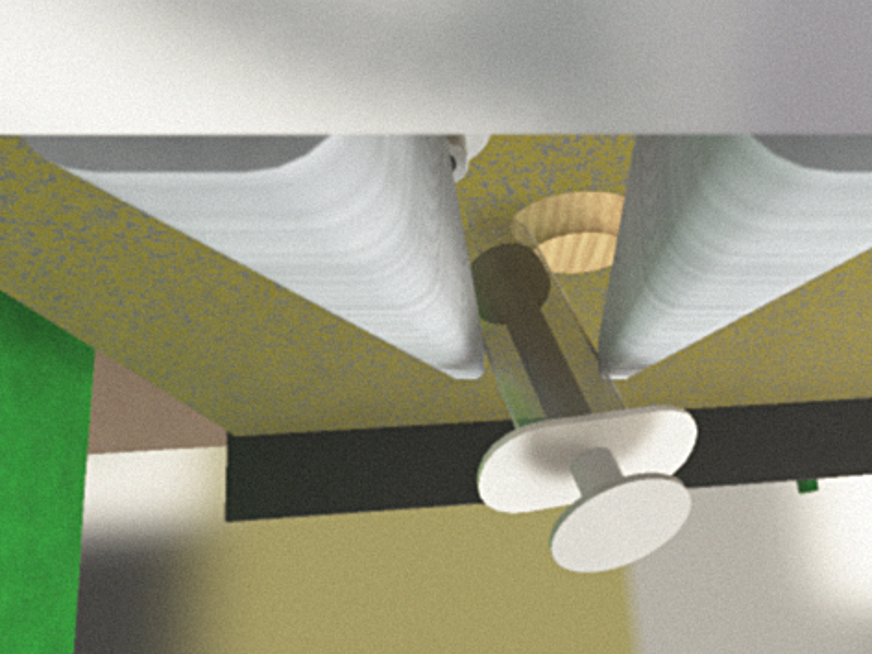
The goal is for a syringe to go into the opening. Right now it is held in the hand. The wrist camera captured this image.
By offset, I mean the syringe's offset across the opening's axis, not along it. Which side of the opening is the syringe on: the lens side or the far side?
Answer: the far side

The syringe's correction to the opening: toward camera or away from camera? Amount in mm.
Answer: Toward camera, 6 mm.

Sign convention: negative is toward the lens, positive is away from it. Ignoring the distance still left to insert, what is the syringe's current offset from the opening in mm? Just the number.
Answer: 6

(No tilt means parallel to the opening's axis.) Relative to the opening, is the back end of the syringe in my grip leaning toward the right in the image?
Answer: Yes

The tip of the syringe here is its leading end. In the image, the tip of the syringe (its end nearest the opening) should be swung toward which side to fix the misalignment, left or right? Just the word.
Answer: right

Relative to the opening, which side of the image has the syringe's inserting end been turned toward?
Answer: Left

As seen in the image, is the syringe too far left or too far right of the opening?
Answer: Too far right
